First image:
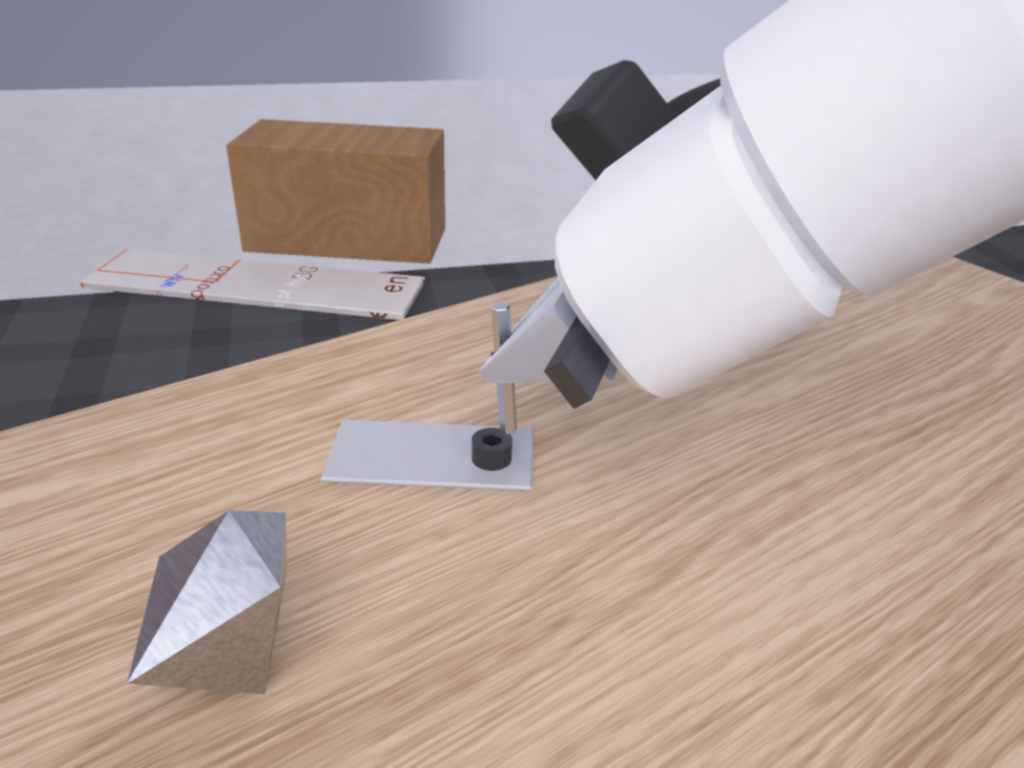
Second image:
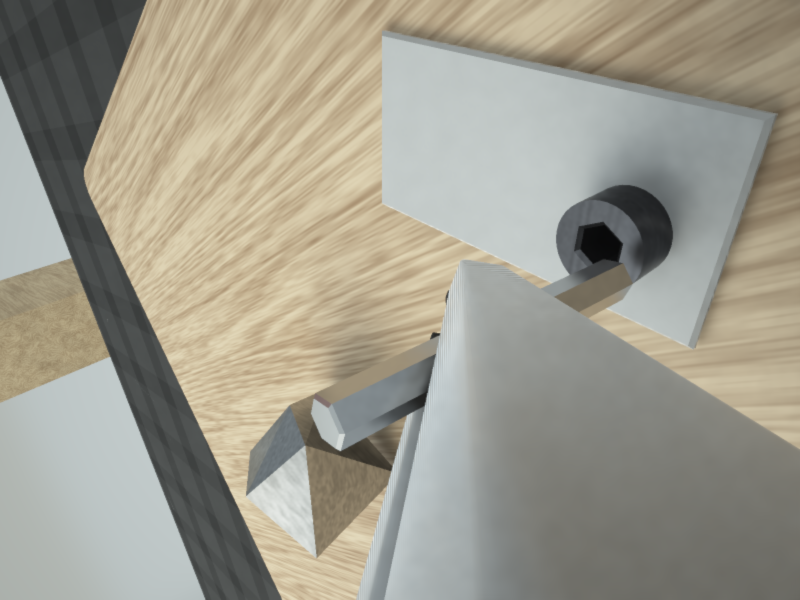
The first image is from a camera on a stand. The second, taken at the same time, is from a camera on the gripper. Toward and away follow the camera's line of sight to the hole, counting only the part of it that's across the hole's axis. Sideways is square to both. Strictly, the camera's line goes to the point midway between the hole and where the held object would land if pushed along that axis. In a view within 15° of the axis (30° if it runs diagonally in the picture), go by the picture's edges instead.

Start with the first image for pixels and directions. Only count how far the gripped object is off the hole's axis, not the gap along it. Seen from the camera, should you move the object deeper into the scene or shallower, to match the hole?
Deeper

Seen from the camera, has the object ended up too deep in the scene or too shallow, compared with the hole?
Too shallow

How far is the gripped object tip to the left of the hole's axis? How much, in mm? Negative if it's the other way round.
-5.2

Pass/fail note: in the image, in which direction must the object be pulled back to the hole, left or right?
Left

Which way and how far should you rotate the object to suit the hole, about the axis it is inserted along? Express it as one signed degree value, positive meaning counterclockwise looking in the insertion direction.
+16°

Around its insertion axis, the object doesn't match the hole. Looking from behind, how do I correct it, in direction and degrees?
Counter-clockwise by 16°

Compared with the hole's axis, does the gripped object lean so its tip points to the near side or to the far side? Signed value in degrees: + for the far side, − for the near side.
-1
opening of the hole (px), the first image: (492, 439)
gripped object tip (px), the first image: (508, 430)
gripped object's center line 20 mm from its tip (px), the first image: (505, 375)
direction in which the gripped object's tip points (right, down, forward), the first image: [0.05, 0.85, 0.52]
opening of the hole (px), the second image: (597, 247)
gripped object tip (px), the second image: (614, 278)
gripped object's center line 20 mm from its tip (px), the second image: (505, 333)
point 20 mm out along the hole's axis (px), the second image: (503, 302)
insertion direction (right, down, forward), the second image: [0.73, -0.37, 0.58]
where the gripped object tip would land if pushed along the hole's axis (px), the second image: (631, 267)
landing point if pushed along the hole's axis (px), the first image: (508, 441)
